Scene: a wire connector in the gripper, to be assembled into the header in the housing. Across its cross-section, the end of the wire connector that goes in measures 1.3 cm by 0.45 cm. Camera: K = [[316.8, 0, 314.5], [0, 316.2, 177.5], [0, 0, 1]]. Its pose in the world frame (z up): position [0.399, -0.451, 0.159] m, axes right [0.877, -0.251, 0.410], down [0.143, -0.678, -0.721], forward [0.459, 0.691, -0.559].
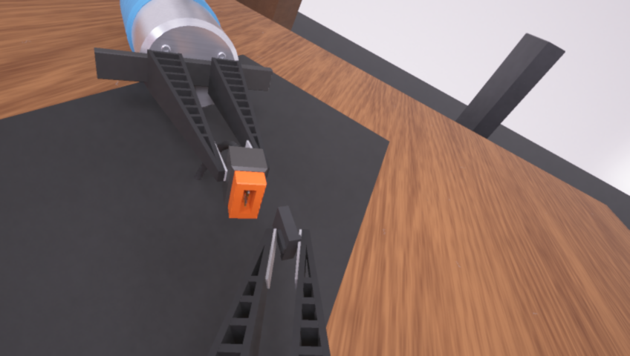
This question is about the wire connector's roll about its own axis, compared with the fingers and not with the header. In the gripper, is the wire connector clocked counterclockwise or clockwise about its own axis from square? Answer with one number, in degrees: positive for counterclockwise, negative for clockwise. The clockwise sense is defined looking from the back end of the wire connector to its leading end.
-15.9

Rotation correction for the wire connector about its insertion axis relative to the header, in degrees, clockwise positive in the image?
+4.4

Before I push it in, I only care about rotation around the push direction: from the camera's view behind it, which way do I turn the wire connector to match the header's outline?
Clockwise

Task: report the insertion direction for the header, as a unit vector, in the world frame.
[0.00, 1.00, -0.03]

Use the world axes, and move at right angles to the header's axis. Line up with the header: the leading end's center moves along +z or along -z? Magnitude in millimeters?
-z, 2.3 mm

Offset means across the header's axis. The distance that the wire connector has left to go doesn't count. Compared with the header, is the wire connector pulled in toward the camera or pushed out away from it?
Pushed out

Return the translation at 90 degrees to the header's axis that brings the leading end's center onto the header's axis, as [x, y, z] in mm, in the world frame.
[-12.2, -0.1, -2.3]

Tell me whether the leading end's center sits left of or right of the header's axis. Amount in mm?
Right, 11.9 mm

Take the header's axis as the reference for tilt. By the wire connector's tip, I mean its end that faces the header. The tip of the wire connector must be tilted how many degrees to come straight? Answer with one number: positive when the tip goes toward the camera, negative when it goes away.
-8.4°

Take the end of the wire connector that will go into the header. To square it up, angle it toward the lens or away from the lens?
Away from the lens

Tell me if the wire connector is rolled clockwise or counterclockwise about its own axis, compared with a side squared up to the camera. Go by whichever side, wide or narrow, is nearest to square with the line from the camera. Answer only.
Clockwise
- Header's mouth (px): (247, 202)
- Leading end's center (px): (280, 215)
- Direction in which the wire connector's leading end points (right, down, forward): [-0.33, -0.74, 0.59]
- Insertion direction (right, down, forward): [-0.26, -0.65, 0.71]

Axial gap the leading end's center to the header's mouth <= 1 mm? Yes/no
No
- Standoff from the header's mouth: 8.2 mm
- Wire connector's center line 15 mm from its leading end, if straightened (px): (287, 244)
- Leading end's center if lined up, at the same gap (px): (249, 216)
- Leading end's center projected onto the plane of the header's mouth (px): (276, 201)
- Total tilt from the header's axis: 9.2°
